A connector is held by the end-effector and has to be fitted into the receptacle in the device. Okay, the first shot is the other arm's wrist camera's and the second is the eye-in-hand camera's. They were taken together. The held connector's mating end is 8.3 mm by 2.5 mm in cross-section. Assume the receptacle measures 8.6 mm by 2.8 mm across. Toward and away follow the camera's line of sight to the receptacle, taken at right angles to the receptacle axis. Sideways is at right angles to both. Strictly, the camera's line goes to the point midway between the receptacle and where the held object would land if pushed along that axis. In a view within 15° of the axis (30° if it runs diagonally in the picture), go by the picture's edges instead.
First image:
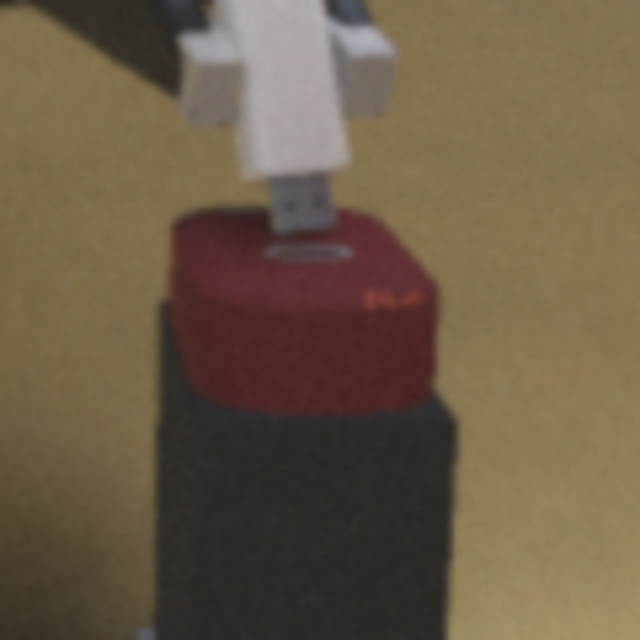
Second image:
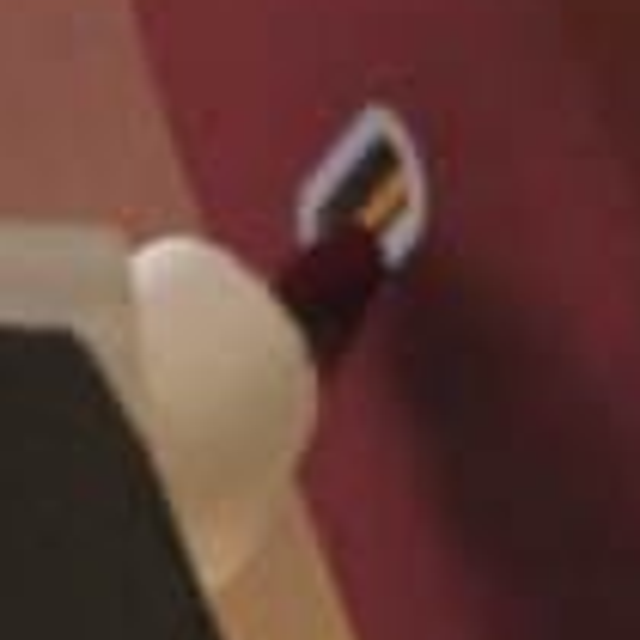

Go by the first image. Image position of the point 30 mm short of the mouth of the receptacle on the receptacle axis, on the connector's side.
(316, 12)
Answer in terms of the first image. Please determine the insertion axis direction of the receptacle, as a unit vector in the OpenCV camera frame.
[0.01, 0.98, 0.22]
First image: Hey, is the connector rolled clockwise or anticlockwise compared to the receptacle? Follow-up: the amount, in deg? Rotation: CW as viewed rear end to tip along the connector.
12.6 deg anticlockwise
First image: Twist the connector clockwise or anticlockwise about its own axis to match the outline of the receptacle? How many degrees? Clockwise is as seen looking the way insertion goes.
12.6 deg clockwise
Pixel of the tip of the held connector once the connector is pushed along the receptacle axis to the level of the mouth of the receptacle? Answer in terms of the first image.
(304, 247)
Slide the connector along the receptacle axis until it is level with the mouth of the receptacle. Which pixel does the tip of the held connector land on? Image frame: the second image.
(389, 284)
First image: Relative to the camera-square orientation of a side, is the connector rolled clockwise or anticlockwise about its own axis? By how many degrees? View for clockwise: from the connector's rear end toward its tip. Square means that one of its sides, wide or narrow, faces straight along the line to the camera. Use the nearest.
Can't tell exactly from this view: probably between 8.0 deg clockwise and 29.0 deg anticlockwise. I'd look again from closer, or from another side.
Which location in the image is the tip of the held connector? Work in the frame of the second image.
(339, 298)
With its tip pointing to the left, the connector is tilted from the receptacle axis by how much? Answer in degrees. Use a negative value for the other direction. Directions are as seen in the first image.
-10.9
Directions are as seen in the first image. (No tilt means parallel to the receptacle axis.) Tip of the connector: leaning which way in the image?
Right
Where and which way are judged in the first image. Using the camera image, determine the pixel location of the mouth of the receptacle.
(308, 252)
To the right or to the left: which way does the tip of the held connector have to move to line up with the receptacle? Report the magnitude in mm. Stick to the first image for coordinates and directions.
0.4 mm right
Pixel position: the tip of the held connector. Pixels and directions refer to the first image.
(305, 231)
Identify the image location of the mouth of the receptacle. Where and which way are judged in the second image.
(361, 210)
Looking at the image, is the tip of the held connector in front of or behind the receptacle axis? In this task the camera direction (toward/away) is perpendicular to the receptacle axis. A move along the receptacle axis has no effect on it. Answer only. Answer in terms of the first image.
Behind
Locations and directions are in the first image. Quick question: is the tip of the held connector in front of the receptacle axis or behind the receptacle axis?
Behind
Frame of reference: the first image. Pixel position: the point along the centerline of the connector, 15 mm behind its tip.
(286, 114)
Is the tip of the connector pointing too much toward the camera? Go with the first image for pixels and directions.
Yes
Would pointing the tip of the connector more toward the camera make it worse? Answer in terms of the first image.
Yes
